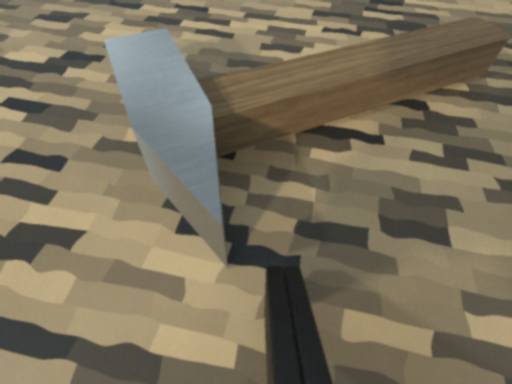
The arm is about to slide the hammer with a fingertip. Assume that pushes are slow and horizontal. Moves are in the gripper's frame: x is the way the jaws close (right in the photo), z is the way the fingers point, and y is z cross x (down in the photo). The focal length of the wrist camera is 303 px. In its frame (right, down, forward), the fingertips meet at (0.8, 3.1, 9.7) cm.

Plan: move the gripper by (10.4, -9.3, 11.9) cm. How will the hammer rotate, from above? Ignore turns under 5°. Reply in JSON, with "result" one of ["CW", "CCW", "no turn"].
{"result": "CCW"}
